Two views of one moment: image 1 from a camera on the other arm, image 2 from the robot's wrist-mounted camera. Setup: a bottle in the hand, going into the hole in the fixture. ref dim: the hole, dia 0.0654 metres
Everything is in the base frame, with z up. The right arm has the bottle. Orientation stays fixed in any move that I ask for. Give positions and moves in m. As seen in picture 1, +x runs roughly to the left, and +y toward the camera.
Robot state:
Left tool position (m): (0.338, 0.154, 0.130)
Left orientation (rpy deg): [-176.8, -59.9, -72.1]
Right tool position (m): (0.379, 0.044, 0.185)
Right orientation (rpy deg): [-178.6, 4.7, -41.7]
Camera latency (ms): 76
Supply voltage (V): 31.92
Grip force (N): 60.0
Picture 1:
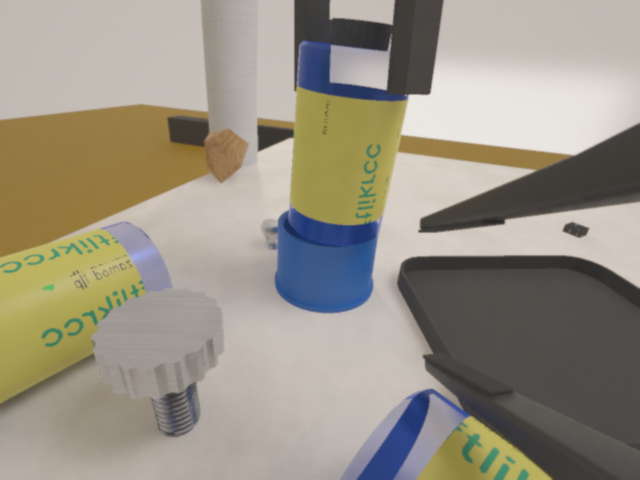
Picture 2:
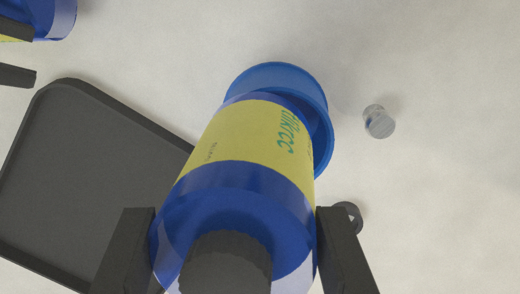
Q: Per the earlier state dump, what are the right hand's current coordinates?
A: (0.379, 0.044, 0.185)
